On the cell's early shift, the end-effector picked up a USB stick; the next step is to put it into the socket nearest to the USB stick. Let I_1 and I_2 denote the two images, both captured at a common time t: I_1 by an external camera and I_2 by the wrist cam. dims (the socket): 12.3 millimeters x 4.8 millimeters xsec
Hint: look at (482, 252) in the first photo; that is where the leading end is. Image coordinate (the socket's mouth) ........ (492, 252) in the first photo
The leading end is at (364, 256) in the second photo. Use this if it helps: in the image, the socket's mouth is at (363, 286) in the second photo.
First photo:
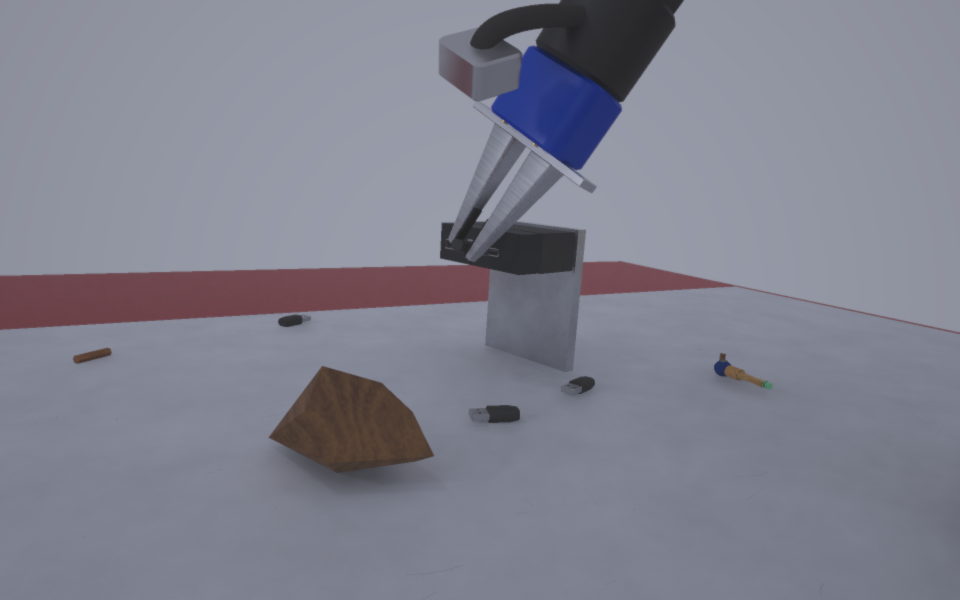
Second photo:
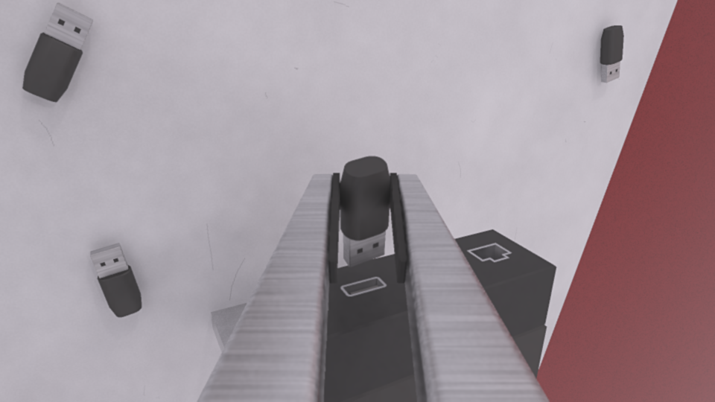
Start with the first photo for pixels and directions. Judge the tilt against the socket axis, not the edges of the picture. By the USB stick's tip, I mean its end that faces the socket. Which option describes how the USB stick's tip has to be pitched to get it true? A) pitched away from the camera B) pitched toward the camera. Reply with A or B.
B
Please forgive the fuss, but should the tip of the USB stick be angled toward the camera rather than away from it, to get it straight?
Yes
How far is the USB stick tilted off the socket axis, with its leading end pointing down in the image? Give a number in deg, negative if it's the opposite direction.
12
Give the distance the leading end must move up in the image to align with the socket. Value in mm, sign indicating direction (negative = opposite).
-0.1
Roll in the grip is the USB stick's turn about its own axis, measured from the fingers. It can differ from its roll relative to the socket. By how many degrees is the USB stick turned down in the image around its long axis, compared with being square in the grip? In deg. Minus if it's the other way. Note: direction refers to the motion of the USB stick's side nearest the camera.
-27
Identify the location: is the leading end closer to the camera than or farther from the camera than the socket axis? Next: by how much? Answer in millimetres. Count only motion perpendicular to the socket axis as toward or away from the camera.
0.1 mm closer
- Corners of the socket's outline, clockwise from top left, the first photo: (487, 248), (498, 250), (497, 256), (486, 253)
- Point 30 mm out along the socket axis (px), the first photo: (464, 253)
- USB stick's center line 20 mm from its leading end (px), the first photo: (467, 247)
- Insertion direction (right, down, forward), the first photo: [0.72, -0.09, 0.68]
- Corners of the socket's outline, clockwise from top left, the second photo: (342, 287), (377, 278), (384, 285), (349, 295)
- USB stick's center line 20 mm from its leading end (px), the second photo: (365, 205)
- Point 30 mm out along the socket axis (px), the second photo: (365, 198)
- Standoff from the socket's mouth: 10.7 mm
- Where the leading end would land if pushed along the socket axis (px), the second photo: (363, 286)
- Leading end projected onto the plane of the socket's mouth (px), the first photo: (492, 251)
